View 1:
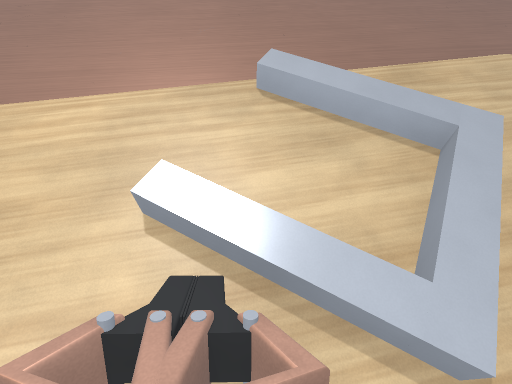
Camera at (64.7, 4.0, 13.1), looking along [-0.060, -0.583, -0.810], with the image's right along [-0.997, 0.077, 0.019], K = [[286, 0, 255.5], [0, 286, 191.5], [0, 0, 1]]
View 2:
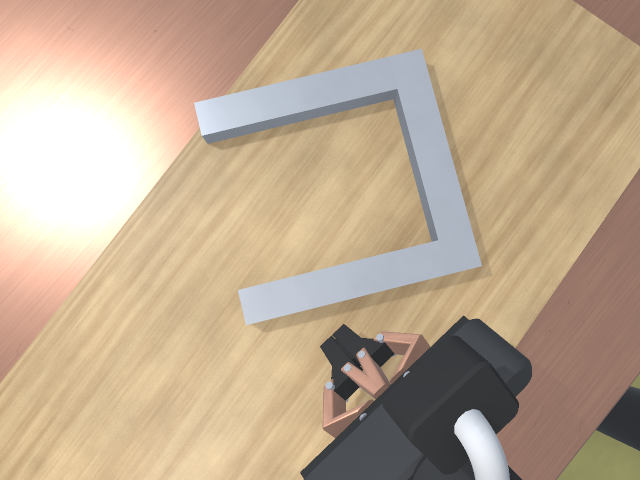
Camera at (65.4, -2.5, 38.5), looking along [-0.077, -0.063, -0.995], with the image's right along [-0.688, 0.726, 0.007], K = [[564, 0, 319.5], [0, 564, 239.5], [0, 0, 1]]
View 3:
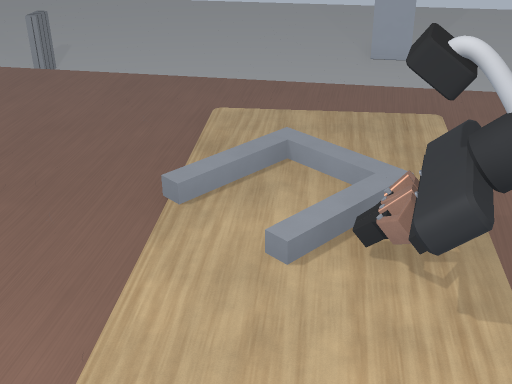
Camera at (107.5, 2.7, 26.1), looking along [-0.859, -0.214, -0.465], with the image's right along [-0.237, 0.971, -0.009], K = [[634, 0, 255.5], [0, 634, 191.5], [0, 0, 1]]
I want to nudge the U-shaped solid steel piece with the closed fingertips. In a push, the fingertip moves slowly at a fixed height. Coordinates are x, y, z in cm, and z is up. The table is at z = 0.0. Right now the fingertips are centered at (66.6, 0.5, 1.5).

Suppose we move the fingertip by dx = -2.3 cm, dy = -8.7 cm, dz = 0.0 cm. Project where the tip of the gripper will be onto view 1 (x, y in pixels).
(244, 138)

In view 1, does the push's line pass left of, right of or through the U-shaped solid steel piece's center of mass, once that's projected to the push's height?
Left of it

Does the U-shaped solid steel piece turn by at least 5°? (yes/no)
yes

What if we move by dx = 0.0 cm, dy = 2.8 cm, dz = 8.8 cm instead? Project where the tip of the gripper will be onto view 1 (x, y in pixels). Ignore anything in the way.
(36, 323)

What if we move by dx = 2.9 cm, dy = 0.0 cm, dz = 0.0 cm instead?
(122, 299)

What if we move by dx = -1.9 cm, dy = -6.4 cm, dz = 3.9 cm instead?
(236, 107)

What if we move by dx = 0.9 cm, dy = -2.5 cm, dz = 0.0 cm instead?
(179, 238)
